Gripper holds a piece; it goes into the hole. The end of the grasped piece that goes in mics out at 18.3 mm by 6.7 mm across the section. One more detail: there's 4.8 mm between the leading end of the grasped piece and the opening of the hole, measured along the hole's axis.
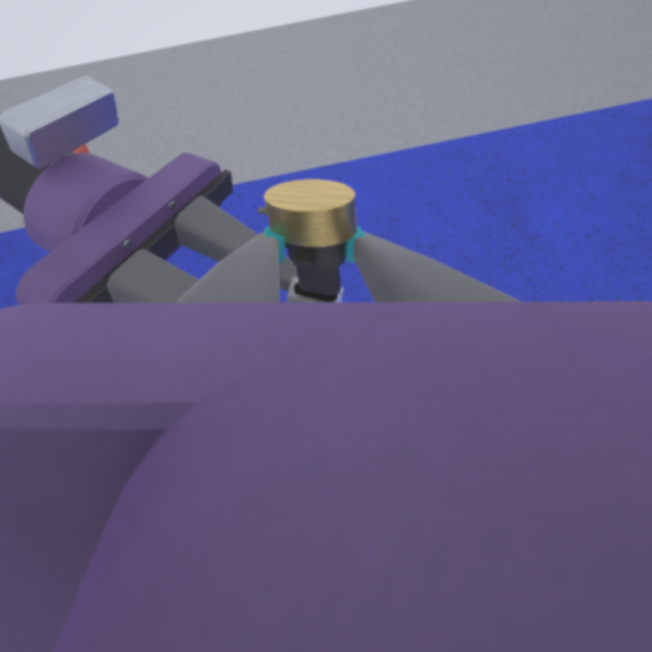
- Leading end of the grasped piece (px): (319, 287)
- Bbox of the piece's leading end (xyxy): [300, 280, 340, 295]
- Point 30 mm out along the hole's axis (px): (320, 244)
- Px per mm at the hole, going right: 2.4
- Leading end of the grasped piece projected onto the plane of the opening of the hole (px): (319, 294)
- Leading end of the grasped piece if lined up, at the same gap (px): (316, 284)

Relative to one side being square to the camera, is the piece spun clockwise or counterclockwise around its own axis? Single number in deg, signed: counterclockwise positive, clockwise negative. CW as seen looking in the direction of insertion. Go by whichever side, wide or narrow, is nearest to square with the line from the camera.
-24

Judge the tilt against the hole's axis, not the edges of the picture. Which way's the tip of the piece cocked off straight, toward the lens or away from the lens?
Toward

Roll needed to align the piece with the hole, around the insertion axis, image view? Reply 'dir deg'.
ccw 8

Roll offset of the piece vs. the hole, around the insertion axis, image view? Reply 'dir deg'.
cw 8

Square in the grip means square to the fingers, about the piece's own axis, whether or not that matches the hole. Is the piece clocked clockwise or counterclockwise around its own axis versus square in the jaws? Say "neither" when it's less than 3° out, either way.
Clockwise

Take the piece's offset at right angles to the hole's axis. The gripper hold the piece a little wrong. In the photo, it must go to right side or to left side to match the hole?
Left side

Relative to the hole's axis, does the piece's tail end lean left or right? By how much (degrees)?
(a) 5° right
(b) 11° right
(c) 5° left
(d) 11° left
d

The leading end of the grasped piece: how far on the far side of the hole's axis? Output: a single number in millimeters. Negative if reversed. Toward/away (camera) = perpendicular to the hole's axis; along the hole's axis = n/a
-1.3

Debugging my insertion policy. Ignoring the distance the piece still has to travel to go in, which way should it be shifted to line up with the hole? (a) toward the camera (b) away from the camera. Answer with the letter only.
b
